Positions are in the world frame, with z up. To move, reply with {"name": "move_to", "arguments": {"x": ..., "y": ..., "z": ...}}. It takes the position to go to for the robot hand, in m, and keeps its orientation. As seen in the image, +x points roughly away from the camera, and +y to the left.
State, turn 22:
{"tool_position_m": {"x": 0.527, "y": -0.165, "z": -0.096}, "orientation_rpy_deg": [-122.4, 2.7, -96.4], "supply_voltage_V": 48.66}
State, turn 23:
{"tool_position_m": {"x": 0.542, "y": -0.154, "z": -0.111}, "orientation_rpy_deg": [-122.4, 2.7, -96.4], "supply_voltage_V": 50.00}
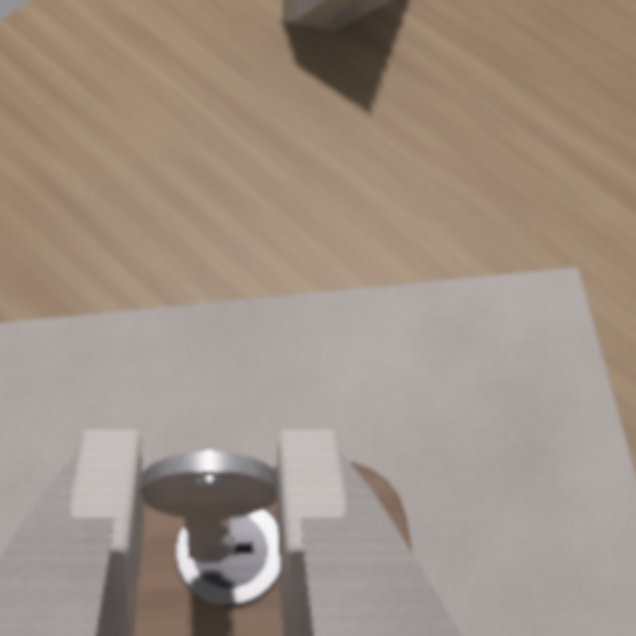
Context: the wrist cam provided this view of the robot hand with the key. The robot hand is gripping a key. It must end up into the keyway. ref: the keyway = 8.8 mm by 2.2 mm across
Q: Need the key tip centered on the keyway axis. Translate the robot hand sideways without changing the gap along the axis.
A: {"name": "move_to", "arguments": {"x": 0.544, "y": -0.157, "z": -0.111}}

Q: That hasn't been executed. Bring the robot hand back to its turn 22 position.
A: {"name": "move_to", "arguments": {"x": 0.527, "y": -0.165, "z": -0.096}}
